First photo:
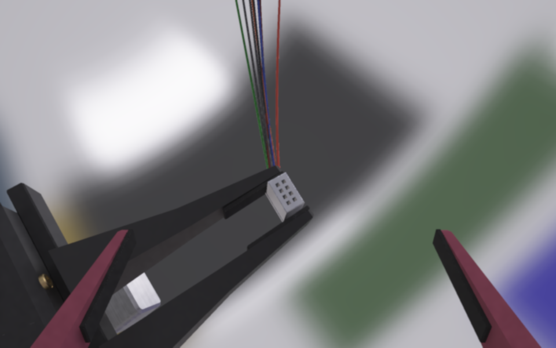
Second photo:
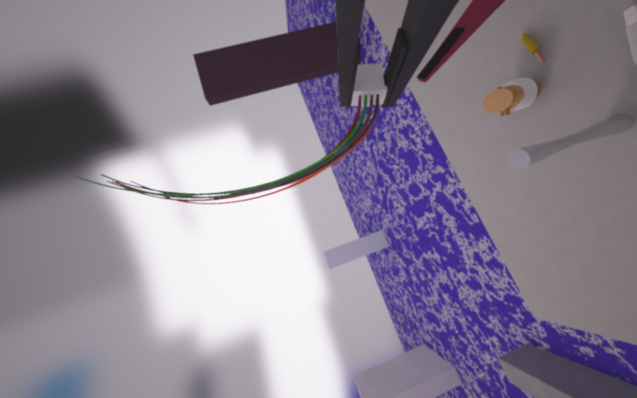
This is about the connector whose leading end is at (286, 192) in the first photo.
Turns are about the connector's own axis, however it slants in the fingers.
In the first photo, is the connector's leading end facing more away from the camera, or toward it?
Toward

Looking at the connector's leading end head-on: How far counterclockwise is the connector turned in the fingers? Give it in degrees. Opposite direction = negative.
-4

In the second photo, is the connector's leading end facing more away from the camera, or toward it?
Away
